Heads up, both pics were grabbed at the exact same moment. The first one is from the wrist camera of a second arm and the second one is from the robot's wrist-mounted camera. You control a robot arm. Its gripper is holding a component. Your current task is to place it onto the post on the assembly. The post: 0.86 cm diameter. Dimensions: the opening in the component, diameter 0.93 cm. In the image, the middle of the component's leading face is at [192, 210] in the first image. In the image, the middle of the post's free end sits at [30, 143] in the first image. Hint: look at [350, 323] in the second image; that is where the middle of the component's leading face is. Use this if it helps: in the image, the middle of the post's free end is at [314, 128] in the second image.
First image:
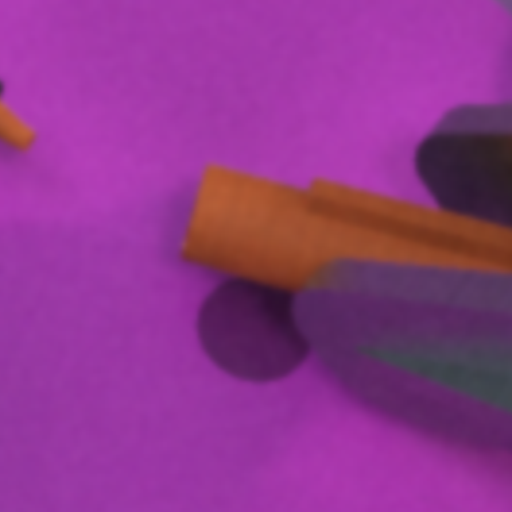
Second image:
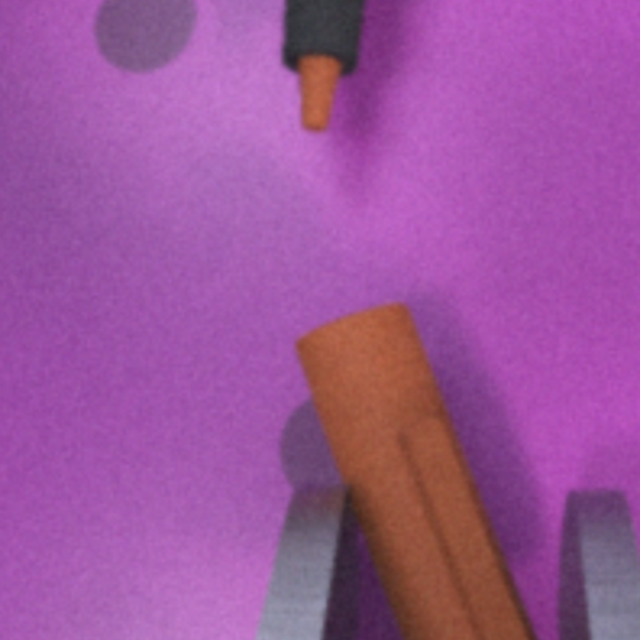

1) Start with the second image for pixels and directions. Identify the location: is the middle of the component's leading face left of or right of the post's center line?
right
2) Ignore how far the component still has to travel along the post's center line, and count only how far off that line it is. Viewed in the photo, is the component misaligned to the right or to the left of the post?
Right
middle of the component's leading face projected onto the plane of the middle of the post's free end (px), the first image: [54, 115]
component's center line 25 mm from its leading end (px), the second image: [446, 578]
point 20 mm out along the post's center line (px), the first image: [176, 245]
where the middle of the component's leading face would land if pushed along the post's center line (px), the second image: [360, 128]
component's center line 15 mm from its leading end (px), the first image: [329, 248]
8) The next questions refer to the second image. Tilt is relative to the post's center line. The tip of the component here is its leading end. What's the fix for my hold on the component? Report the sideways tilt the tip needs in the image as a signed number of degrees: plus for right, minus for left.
22°
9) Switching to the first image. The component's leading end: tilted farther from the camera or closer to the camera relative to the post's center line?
closer
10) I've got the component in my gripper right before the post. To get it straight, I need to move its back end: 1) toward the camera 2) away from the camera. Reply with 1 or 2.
1
